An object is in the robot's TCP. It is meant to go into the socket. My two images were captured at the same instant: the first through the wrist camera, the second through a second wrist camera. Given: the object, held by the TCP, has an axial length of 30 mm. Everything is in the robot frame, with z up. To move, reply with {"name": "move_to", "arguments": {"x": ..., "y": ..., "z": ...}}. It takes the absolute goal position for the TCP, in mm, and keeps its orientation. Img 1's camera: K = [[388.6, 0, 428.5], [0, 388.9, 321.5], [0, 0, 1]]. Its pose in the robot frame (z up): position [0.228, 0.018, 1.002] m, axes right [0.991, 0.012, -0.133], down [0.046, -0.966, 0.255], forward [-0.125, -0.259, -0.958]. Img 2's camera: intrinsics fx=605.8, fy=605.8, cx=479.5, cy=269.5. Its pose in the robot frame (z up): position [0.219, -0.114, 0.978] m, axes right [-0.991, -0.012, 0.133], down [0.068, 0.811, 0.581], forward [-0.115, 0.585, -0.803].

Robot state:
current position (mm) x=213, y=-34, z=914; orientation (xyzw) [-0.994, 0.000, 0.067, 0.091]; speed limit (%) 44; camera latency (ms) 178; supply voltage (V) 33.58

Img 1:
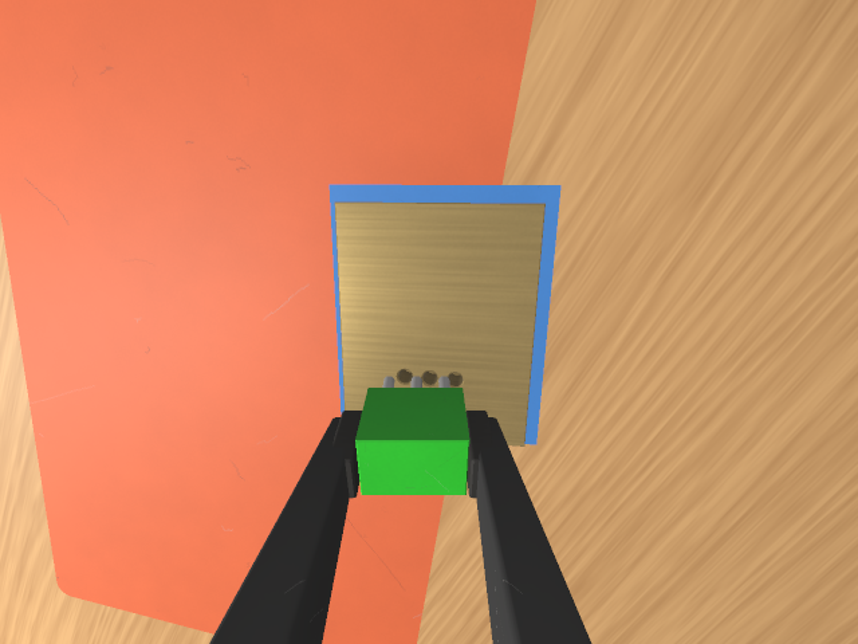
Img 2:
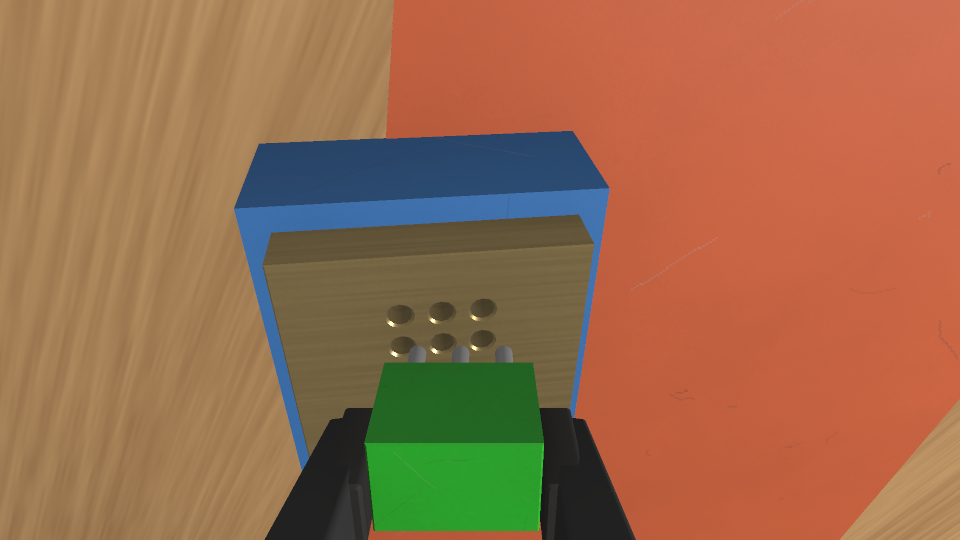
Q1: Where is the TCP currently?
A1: x=213, y=-34, z=914
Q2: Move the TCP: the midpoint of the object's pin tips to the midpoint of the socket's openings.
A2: {"name": "move_to", "arguments": {"x": 216, "y": -37, "z": 905}}
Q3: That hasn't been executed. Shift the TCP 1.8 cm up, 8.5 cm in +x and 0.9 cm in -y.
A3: {"name": "move_to", "arguments": {"x": 298, "y": -43, "z": 932}}
